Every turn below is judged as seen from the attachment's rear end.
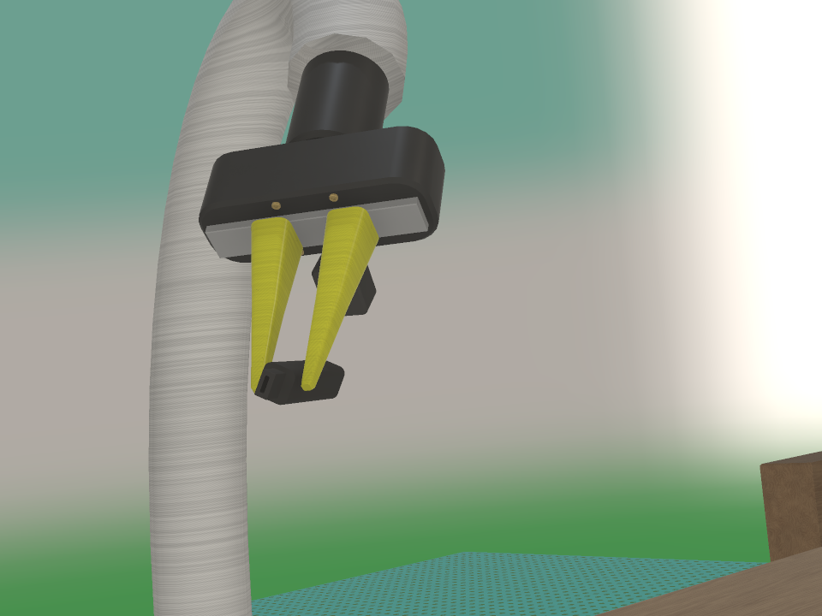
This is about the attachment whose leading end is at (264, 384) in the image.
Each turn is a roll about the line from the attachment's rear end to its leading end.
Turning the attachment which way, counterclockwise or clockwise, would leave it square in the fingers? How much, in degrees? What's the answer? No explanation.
Clockwise, 27 degrees
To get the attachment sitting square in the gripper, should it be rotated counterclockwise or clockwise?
Clockwise
